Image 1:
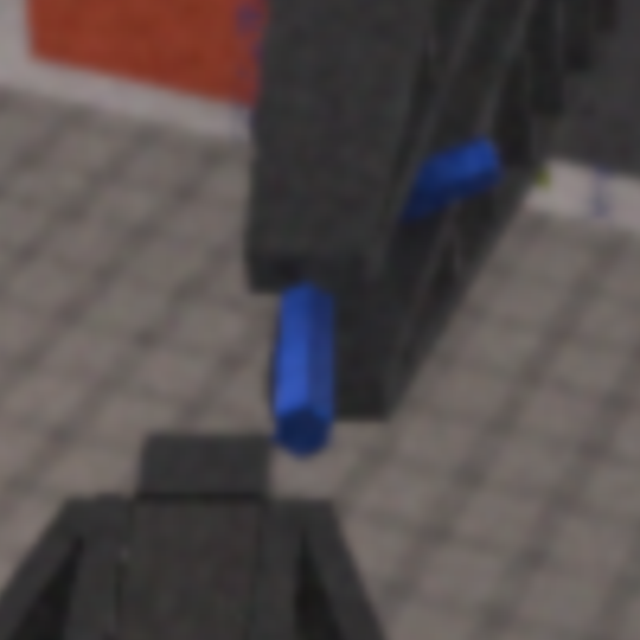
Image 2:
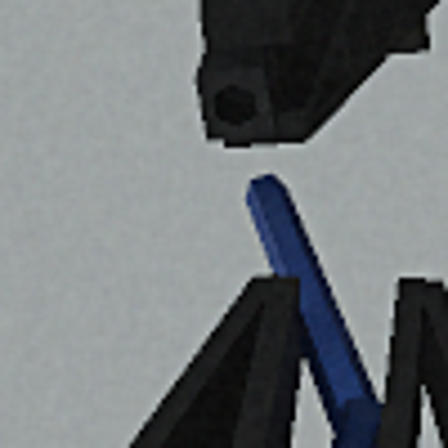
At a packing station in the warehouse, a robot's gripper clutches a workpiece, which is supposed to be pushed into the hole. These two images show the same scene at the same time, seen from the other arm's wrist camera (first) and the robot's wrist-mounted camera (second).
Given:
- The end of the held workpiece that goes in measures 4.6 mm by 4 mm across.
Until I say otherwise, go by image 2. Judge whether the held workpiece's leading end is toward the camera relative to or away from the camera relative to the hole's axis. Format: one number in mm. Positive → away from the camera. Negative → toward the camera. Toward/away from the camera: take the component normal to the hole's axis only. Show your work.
Image 2: tip at [265, 191], hole at [235, 105]
Image 1: tip at [302, 432], hole at [209, 478]
Let g be the gap along the axis, d the offset away from image 2's camera, and s the offset to the right in image 2
s ≈ 5.5 mm
In image 2 it looks 7.8 mm out along the axis: 0.45 g + 0.89 d - 0.03 s = 7.8
In image 1 it looks 6.0 mm across the axis (right is positive): 0.86 d + 0.51 s = 6.0
Solving: g = 10.4 mm, d = 3.7 mm
So: 3.7
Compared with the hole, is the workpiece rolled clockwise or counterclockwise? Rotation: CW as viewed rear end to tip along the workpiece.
Clockwise
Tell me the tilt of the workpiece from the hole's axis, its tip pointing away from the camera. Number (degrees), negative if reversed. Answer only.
8
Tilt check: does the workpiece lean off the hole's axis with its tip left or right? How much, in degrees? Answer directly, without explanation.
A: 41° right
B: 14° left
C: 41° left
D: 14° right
B
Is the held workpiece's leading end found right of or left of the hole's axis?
Right
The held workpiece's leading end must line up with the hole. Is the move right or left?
Left
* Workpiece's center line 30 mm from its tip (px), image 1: [308, 302]
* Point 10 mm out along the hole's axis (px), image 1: [221, 389]
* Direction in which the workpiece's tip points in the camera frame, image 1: [0.04, 0.33, -0.94]
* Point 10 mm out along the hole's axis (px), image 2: [222, 147]
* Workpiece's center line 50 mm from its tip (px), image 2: [363, 433]
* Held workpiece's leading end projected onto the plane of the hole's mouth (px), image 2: [275, 148]
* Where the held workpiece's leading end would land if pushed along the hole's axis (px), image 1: [295, 522]
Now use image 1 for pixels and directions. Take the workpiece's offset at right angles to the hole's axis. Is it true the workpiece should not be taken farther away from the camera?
Yes
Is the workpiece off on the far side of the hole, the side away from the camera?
Yes
